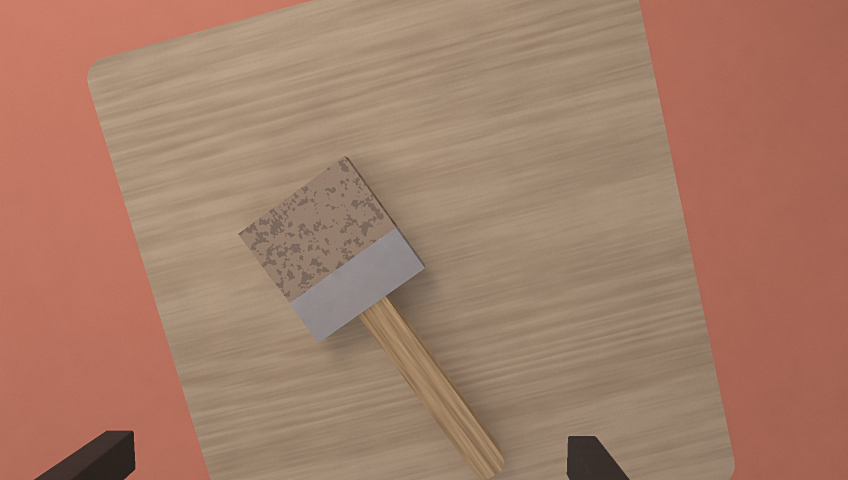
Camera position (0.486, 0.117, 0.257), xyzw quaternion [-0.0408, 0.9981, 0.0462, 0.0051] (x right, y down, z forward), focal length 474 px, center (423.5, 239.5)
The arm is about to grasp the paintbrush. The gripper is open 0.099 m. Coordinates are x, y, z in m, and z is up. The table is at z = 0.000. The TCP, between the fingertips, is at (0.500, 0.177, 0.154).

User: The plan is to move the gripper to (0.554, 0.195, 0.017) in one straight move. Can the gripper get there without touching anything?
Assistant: Yes

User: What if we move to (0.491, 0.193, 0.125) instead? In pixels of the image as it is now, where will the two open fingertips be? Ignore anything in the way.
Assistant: (225, 450) and (564, 455)

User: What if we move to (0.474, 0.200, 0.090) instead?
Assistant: (311, 422) and (581, 425)

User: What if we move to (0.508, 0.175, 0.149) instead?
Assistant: (116, 427) and (528, 432)
